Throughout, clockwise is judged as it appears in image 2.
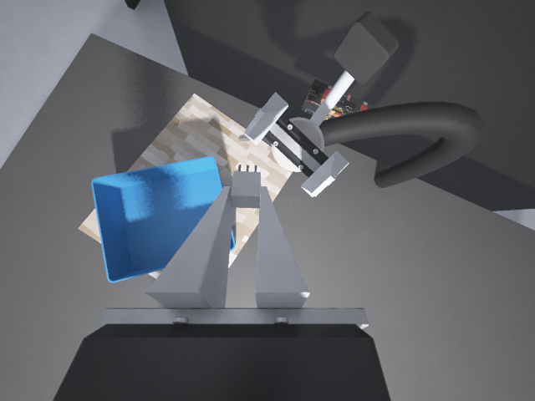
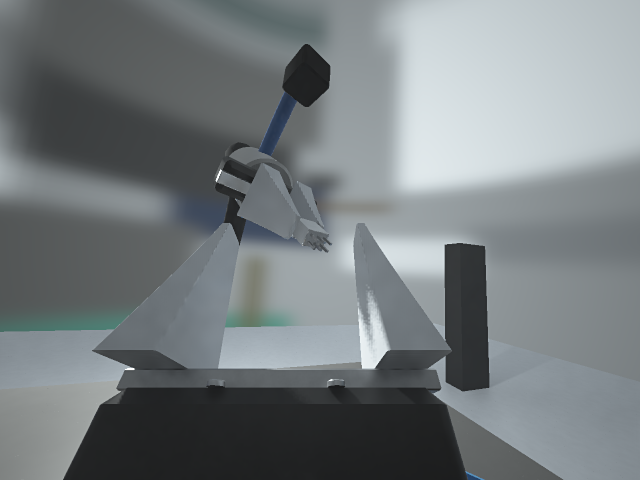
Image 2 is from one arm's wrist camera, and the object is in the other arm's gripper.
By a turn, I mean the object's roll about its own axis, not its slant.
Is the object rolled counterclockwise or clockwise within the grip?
Counterclockwise
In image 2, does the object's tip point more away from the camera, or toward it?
Toward
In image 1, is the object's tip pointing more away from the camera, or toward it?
Away
